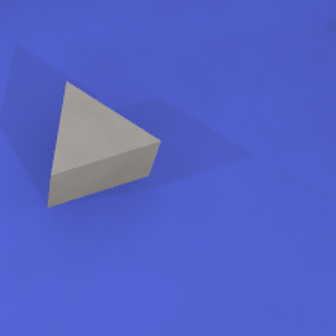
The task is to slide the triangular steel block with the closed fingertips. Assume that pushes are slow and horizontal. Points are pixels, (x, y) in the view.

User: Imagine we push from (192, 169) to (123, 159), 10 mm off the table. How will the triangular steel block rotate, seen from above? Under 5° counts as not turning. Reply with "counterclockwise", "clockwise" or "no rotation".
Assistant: no rotation
